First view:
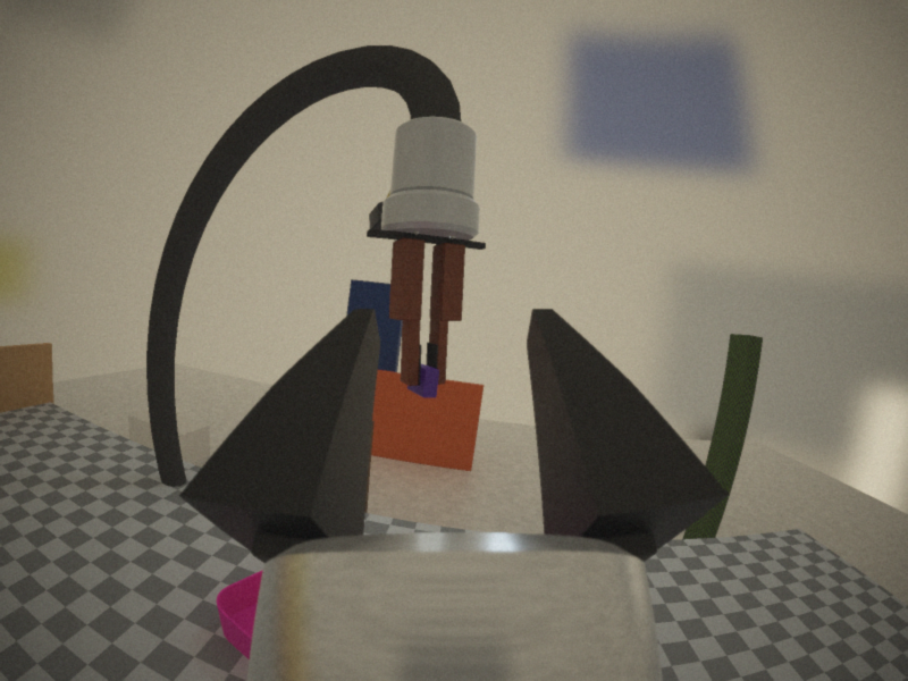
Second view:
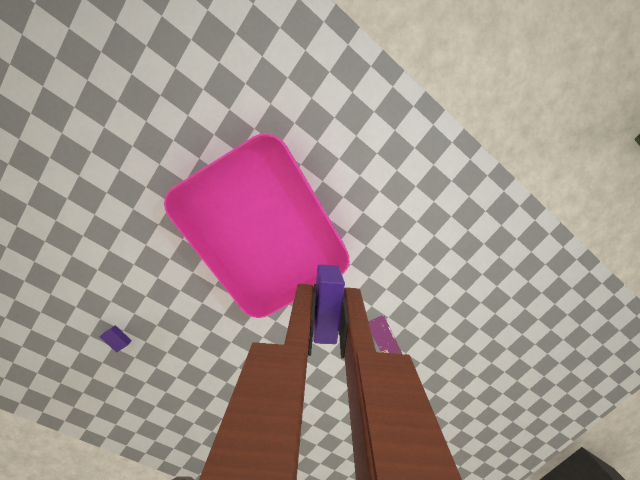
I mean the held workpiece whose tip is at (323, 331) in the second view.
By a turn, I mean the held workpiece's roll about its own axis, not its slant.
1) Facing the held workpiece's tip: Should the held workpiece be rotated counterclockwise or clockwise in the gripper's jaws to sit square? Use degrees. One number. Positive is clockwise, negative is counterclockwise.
-5
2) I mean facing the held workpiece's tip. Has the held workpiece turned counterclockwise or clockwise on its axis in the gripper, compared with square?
Clockwise
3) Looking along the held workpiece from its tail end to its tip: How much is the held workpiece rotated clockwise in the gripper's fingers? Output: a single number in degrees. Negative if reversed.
-5
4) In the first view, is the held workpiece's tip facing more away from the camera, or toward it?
Toward
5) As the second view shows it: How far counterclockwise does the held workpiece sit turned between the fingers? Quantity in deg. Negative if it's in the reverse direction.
5
